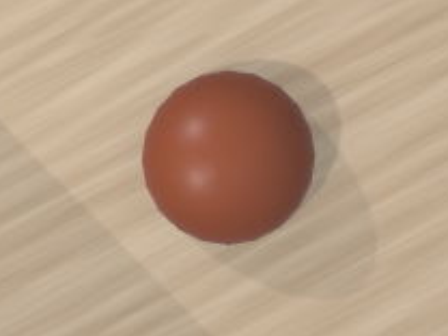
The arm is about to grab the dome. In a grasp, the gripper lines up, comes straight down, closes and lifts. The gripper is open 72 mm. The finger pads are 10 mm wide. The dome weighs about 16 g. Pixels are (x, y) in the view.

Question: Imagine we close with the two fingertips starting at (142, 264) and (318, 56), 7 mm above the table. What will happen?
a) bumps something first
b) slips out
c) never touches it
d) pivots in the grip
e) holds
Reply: e
